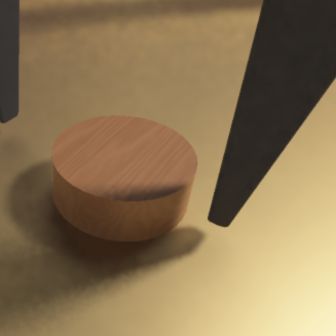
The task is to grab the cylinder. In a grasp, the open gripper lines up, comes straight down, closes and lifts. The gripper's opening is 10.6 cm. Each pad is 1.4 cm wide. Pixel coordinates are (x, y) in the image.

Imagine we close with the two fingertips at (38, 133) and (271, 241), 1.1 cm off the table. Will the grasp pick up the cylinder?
Yes
